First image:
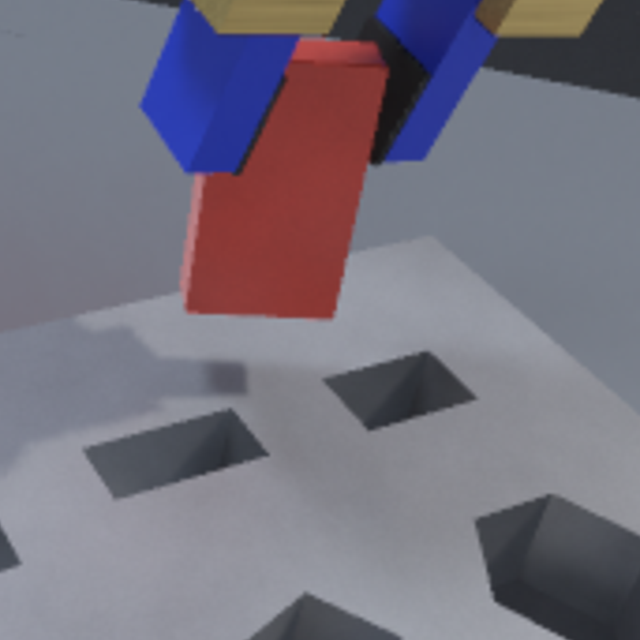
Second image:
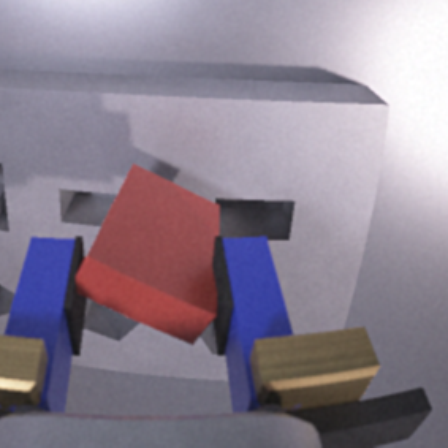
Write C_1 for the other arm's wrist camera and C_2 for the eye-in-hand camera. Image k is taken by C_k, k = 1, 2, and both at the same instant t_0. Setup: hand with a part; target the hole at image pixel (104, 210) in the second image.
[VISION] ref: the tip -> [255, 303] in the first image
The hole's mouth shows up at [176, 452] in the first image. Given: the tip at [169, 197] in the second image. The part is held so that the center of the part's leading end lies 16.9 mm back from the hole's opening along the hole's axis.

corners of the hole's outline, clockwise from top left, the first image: [81, 448], [231, 407], [270, 455], [115, 500]
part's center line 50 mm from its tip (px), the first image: [297, 69]
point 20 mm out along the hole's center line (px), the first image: [191, 369]
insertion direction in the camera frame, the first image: [-0.08, 0.83, 0.55]
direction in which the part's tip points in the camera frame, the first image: [-0.06, 0.85, 0.52]
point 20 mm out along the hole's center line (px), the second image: [90, 239]
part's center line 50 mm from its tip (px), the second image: [144, 294]
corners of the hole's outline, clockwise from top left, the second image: [58, 188], [150, 196], [150, 231], [61, 222]
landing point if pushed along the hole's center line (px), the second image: [174, 174]
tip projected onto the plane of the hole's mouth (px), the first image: [241, 369]
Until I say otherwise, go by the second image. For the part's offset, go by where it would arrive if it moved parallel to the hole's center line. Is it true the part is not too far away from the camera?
Yes
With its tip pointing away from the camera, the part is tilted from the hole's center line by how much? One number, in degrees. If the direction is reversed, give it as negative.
2
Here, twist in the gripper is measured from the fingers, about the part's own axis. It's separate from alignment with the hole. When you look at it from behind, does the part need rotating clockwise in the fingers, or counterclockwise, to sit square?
counterclockwise
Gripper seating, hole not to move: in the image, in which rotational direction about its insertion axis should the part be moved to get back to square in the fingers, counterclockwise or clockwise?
Counterclockwise
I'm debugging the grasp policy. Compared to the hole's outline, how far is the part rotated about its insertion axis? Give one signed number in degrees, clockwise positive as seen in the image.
25°
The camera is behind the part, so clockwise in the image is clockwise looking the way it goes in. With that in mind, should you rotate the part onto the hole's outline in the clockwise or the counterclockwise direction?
Rotate it in the counterclockwise direction.
